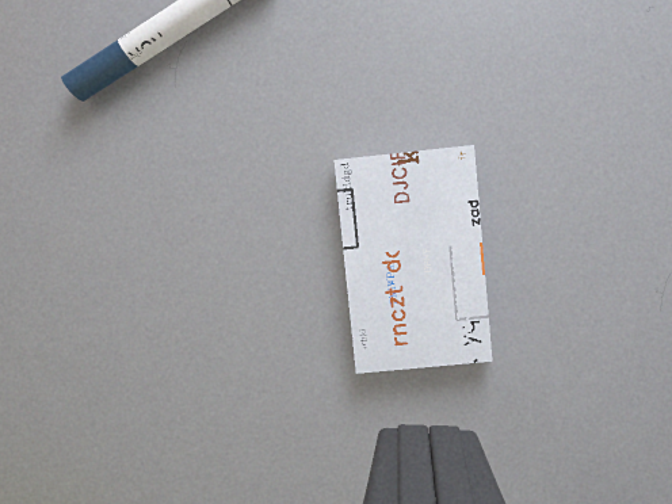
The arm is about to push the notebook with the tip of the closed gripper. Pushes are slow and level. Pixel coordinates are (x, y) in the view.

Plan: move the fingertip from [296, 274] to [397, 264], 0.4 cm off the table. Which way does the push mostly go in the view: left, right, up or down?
right

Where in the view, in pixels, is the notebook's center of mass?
[413, 261]

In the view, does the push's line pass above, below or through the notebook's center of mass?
Through it

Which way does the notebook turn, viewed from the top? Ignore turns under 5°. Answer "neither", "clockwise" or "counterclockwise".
neither
